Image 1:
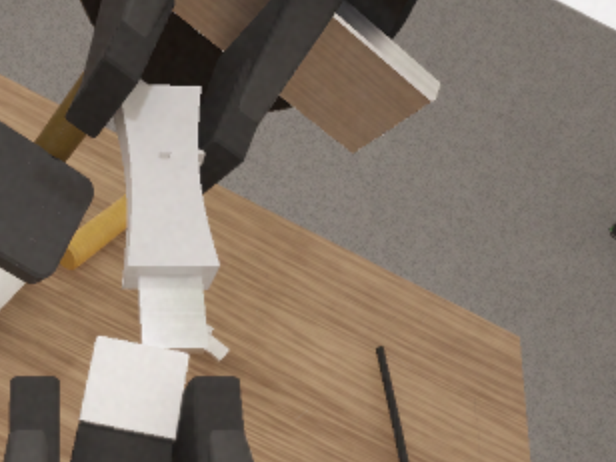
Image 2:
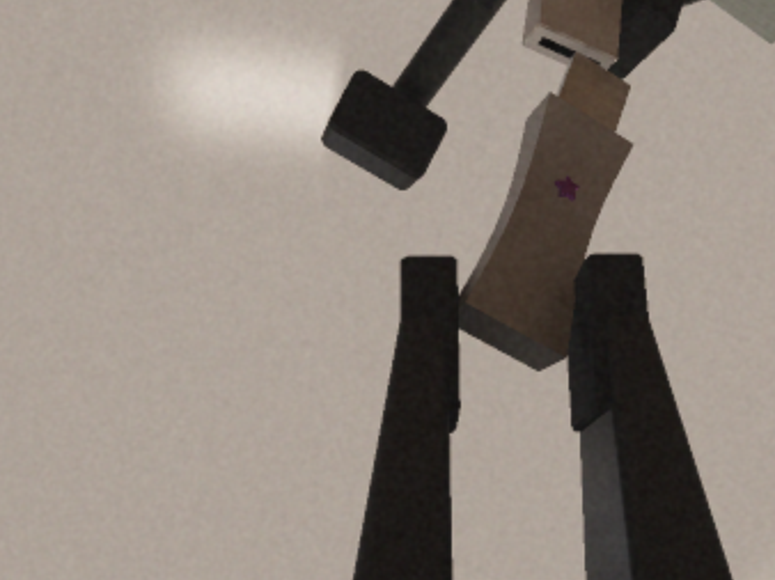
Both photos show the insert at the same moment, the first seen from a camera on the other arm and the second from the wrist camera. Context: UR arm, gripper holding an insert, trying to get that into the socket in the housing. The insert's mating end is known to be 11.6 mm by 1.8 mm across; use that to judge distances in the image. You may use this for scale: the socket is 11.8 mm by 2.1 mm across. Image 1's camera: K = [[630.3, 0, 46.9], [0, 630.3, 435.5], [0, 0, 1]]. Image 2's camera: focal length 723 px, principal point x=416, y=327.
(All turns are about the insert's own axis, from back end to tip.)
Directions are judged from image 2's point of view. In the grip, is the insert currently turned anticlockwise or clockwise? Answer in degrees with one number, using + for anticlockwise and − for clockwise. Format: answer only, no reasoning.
-23.2
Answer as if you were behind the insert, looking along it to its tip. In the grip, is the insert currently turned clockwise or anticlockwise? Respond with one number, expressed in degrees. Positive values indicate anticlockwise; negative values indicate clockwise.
-23.2
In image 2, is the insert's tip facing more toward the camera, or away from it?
Away
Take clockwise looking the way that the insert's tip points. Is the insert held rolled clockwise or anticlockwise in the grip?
Clockwise
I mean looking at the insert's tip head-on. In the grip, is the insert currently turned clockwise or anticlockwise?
Anticlockwise
